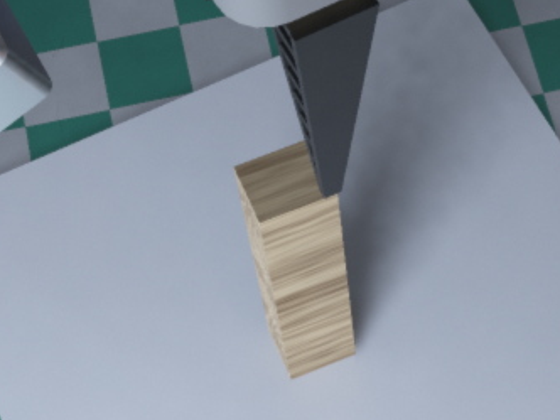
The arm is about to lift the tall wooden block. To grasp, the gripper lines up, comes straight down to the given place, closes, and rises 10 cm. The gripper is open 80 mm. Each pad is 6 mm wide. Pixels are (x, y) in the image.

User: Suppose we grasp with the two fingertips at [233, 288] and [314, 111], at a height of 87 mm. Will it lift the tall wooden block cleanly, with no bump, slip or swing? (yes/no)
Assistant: no
